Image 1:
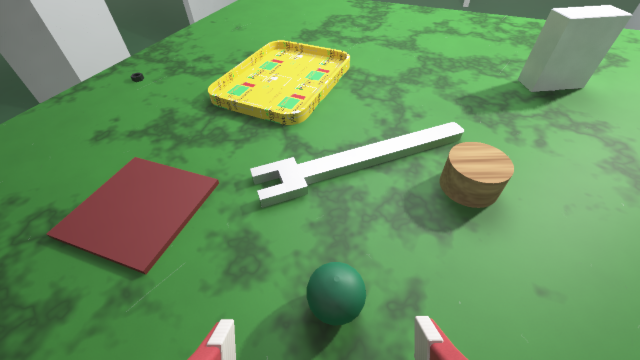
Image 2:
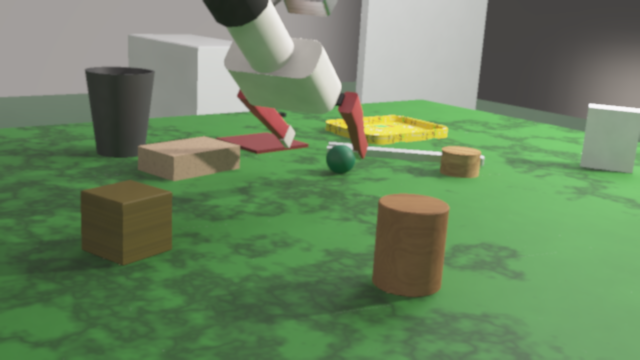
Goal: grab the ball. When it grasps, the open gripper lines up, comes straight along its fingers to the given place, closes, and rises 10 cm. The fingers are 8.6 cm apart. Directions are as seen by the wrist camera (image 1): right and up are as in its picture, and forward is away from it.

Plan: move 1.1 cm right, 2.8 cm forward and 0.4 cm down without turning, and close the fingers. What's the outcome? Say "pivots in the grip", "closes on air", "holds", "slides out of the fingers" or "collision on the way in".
slides out of the fingers

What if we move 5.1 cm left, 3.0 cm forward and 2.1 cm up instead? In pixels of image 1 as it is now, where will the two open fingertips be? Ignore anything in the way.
(162, 276) and (310, 274)

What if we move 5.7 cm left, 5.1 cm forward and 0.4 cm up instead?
(169, 292) and (302, 290)

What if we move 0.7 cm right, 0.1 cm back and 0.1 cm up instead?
(249, 340) and (430, 337)

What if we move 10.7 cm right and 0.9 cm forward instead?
(449, 331) and (618, 328)
